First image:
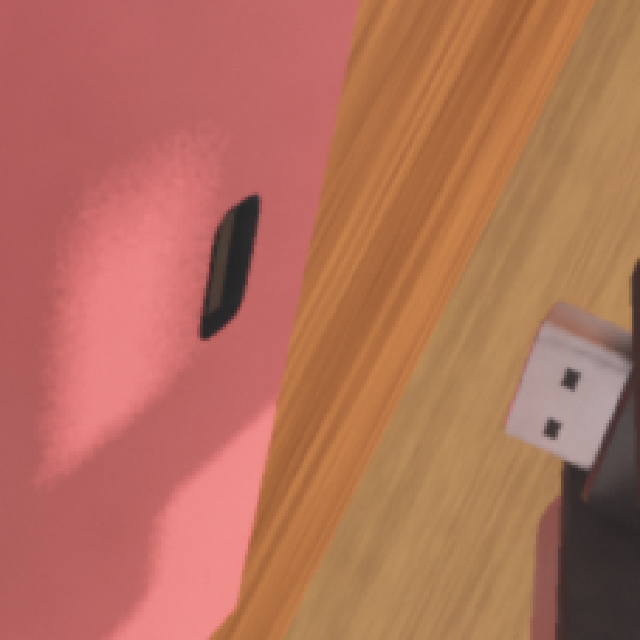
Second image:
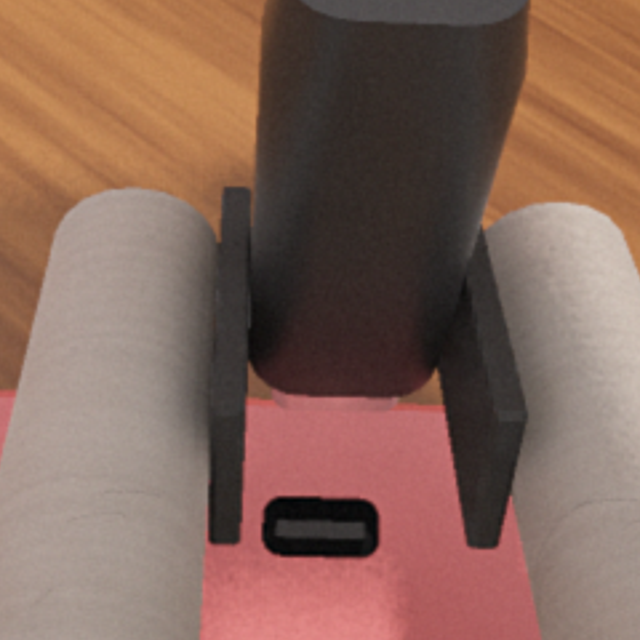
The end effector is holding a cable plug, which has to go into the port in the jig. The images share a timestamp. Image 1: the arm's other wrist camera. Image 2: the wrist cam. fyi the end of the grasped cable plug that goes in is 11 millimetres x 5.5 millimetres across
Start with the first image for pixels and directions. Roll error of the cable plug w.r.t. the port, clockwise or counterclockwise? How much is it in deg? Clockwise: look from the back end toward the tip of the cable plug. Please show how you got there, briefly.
Across its tip, its midline runs from (510, 420) to (549, 307)
Matched to the port, that would run from (510, 420) to (550, 307)
So it's rolled about 1° counterclockwise
Answer: 1° counterclockwise
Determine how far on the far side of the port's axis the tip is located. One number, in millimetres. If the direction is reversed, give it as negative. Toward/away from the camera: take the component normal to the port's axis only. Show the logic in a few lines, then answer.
The first image: tip at (529, 365), port at (230, 268)
The second image: tip at (334, 383), port at (321, 526)
Let g be the gap along the axis, d the offset away from the first image's camera, and s the offset downward in the first image
s ≈ -2.6 mm
In the first image it looks 22.3 mm out along the axis: 0.92 g + 0.39 d + 0.01 s = 22.3
In the second image it looks 11.9 mm out along the axis: 0.35 g + 0.82 d - 0.45 s = 11.9
Solving: g = 22.9 mm, d = 3.3 mm
Answer: 3.3
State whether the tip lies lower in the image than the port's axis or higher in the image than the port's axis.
higher
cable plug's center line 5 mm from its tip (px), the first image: (590, 393)
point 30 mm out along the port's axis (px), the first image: (598, 436)
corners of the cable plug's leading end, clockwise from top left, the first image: (562, 290), (523, 401), (498, 439), (537, 325)
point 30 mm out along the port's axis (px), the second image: (341, 392)
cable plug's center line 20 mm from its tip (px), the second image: (357, 253)
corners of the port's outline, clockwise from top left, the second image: (263, 494), (379, 498), (380, 559), (260, 556)
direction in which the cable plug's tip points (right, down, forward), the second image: [-0.07, 0.61, 0.79]
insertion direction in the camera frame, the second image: [-0.05, 0.59, 0.81]
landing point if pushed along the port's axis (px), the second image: (320, 485)
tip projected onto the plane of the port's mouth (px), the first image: (262, 244)
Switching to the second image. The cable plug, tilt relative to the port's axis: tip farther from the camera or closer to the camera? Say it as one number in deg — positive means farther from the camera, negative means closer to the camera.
-2
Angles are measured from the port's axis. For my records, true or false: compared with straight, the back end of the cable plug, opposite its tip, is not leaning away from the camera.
False
